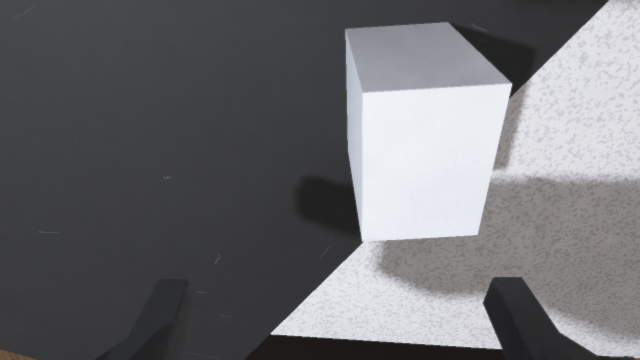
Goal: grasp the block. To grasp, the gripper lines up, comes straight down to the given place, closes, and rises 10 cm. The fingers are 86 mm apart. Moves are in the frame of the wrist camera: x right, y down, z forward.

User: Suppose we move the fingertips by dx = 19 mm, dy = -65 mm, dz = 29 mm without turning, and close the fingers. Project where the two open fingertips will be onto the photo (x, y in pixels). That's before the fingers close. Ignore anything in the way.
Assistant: [271, 89] and [507, 91]

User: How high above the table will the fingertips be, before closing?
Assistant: 16 mm

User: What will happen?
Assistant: It's held firmly, and lifts cleanly.
